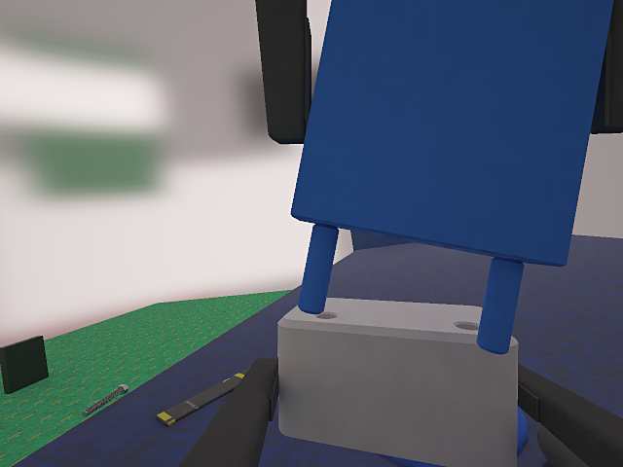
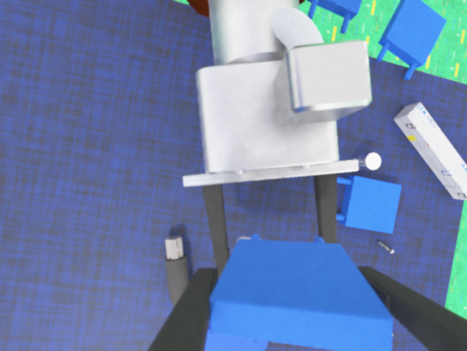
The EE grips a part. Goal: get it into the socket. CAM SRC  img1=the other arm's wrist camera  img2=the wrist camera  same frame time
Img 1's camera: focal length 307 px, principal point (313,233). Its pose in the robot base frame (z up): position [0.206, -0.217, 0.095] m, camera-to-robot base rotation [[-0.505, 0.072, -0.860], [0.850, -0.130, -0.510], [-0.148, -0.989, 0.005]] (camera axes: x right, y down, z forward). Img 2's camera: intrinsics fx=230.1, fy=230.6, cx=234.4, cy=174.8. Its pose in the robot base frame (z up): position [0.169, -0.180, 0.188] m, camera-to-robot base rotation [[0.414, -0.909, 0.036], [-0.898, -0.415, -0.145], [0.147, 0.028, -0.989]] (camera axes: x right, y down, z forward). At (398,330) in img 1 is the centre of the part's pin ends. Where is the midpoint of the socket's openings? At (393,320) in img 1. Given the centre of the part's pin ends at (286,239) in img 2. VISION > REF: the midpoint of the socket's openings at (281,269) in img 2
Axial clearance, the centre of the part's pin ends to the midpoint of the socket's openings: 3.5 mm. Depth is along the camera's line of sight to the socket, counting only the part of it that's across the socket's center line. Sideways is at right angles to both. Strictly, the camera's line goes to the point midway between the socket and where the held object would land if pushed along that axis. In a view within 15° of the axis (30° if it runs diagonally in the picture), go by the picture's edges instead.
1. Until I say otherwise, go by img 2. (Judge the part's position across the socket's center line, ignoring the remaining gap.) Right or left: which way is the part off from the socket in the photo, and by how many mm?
Right, 10.3 mm
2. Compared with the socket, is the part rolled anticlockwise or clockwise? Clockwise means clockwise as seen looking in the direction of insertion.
anticlockwise
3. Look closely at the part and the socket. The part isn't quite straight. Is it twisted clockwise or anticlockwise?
anticlockwise
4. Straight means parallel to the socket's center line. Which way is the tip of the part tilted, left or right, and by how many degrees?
Right, 11.2 degrees
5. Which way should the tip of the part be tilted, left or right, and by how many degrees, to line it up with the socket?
Left, 11.2 degrees
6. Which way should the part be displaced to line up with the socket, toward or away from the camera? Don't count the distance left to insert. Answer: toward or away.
away
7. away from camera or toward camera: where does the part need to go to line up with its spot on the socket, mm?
away from camera, 13.6 mm
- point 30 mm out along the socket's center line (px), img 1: (392,188)
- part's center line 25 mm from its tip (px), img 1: (424,189)
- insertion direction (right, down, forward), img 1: [0.01, 1.00, 0.03]
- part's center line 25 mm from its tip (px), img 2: (288,260)
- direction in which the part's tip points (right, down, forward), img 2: [0.19, -0.07, 0.98]
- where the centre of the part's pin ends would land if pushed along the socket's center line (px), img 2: (284,237)
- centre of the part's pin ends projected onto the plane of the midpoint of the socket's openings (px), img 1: (398,350)
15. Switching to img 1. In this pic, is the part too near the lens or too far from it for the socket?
Too near
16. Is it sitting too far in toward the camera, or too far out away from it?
Too far in toward the camera
